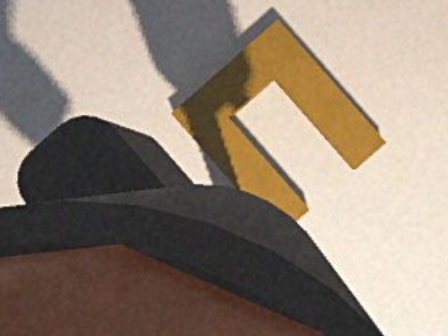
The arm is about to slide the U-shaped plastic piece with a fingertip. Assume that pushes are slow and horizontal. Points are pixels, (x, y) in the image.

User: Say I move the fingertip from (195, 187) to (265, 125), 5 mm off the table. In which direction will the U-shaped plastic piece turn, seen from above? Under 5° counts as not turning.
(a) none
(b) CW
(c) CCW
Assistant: a
